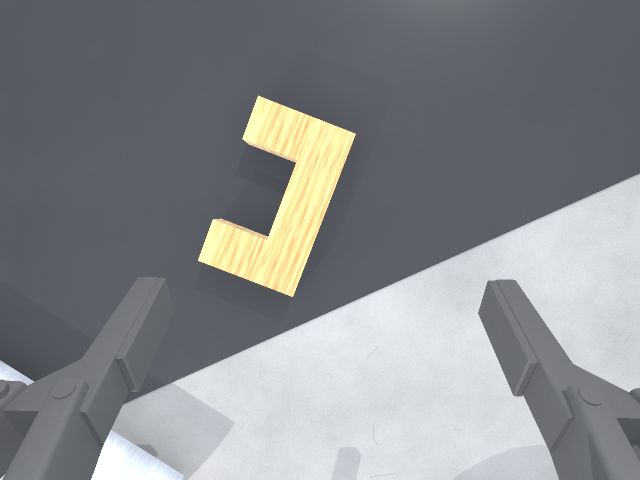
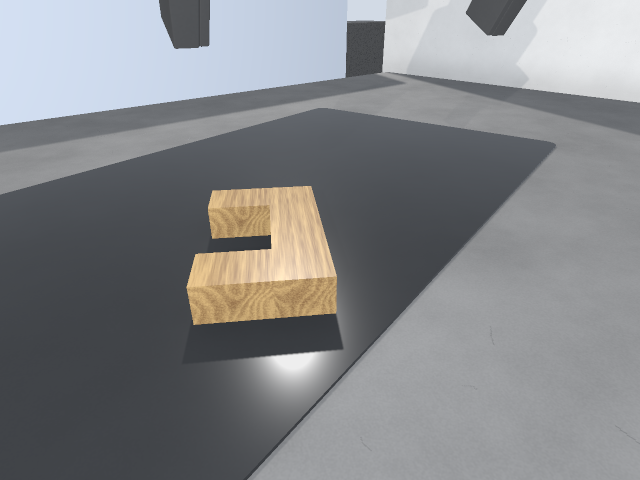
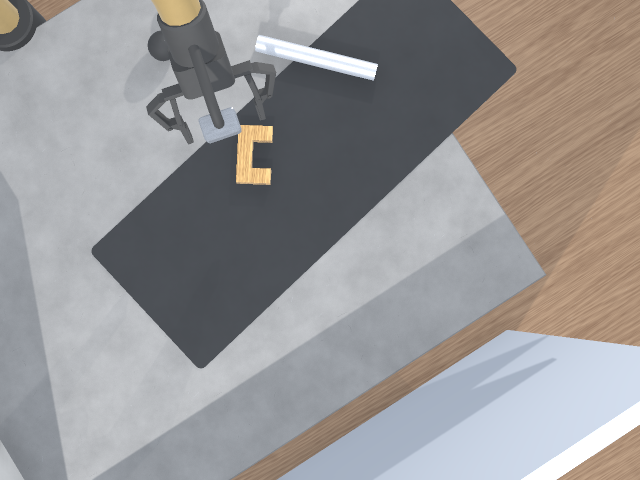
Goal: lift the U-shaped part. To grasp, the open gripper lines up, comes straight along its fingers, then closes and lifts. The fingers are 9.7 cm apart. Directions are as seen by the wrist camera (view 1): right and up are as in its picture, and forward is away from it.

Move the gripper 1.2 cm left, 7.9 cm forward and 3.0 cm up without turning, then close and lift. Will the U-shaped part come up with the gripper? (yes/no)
yes

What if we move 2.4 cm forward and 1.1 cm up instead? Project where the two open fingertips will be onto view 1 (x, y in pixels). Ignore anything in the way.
(194, 255) and (456, 257)

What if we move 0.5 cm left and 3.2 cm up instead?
(156, 191) and (467, 193)
